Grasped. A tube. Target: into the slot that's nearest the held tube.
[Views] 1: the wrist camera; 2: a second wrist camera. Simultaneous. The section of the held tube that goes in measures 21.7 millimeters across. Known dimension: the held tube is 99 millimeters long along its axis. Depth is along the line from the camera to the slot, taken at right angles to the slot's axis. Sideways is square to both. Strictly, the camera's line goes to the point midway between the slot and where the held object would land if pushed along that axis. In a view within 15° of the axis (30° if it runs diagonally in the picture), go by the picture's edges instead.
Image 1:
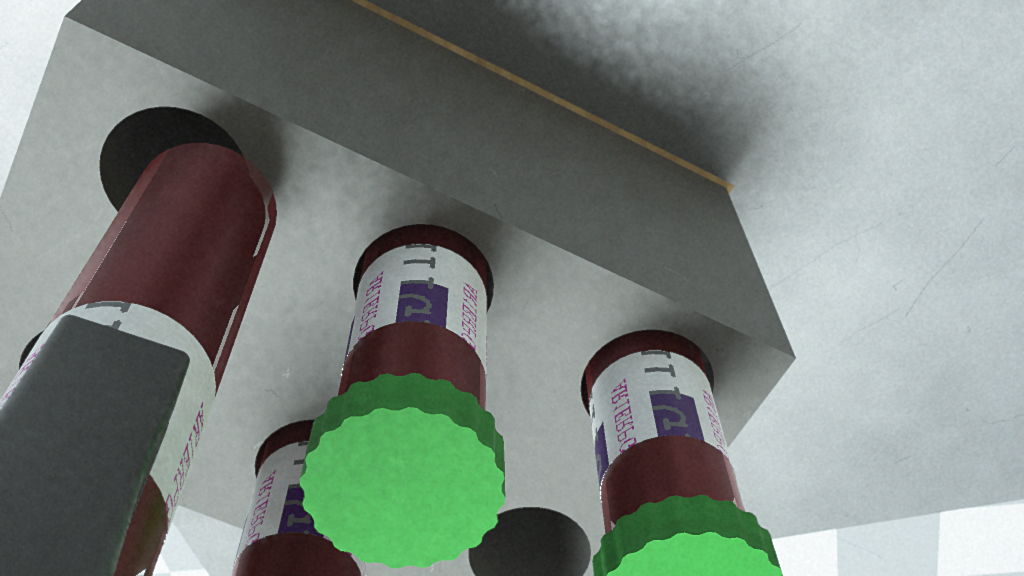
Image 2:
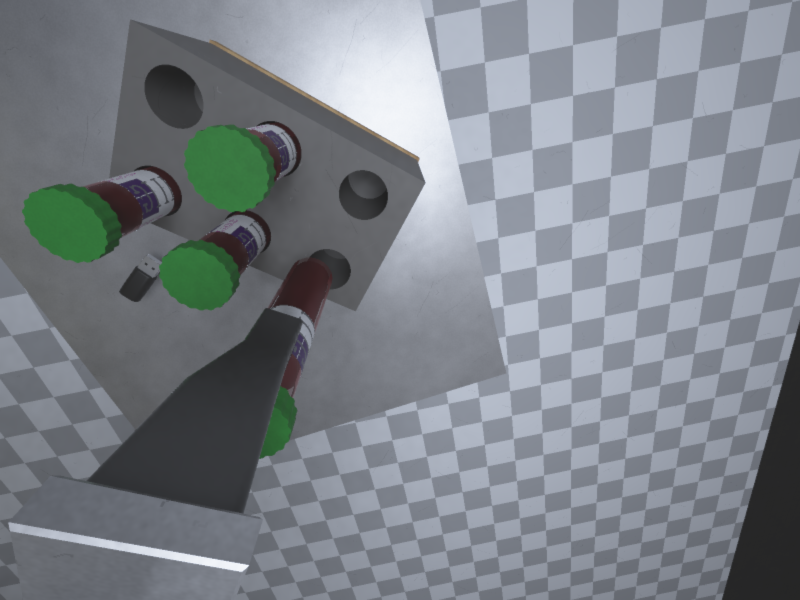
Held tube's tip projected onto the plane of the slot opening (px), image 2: (315, 268)
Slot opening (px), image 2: (328, 269)
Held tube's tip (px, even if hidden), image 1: (208, 204)

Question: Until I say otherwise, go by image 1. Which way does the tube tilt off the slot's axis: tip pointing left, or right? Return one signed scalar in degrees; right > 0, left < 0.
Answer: 0
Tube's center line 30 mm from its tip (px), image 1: (162, 300)
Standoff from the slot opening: 9.2 mm
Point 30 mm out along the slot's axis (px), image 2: (318, 296)
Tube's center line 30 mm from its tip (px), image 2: (298, 305)
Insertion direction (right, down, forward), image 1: [-0.02, -0.49, 0.87]
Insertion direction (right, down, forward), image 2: [-0.02, -0.49, 0.87]
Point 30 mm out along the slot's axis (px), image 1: (125, 263)
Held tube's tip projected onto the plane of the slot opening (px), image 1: (219, 180)
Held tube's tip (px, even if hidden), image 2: (311, 276)
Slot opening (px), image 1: (174, 176)
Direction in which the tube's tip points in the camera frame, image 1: [-0.02, -0.49, 0.87]
